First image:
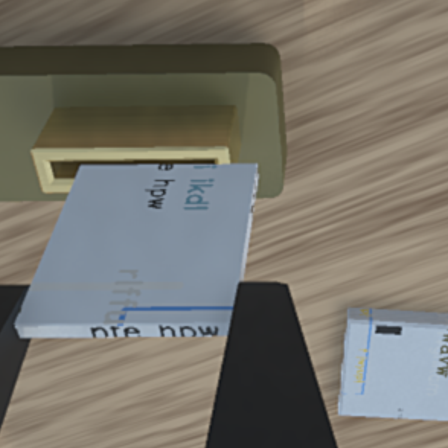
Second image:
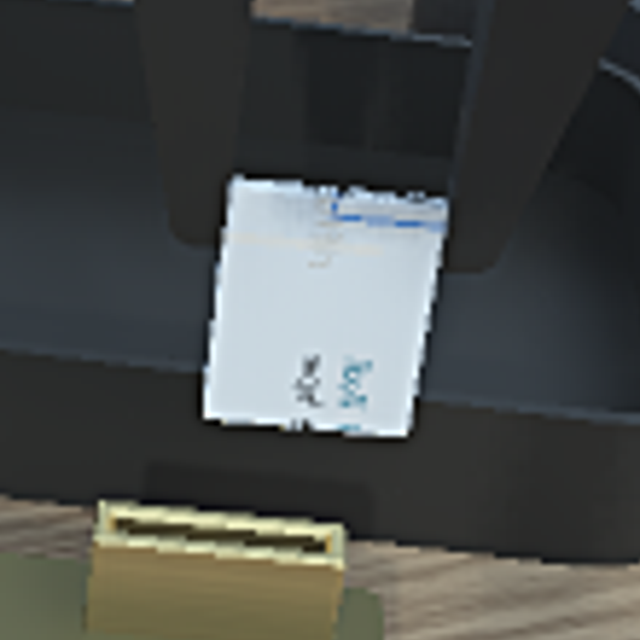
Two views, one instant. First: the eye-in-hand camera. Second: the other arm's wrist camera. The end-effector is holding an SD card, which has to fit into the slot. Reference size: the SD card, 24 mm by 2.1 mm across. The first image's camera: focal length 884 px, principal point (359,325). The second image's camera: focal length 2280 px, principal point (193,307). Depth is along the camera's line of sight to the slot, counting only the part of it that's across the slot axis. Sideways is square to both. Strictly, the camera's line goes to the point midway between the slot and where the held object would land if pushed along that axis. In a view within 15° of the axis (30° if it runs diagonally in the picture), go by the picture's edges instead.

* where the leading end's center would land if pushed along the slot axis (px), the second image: (292,502)
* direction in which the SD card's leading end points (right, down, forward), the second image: [-0.09, 0.82, 0.57]
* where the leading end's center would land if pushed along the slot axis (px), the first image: (182,129)
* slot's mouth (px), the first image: (133,171)
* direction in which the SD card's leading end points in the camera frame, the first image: [0.00, -0.68, 0.73]
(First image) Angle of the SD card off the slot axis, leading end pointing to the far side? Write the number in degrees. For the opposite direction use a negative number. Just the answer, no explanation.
-2
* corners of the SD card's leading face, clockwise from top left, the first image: (80,164), (257,163), (258,176), (84,177)
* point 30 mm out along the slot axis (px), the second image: (249,316)
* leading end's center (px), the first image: (170,170)
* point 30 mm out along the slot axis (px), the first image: (88,295)
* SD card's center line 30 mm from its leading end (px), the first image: (128,319)
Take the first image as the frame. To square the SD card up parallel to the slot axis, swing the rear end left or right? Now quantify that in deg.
left, 1°
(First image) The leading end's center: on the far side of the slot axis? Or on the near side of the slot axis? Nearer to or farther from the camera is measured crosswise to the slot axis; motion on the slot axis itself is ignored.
near side
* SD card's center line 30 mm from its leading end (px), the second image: (336,207)
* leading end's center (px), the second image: (304,423)
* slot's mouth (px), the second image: (220,531)
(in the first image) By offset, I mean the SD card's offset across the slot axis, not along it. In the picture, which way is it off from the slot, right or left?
right
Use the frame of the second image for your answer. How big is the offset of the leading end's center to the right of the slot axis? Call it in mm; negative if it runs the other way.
8
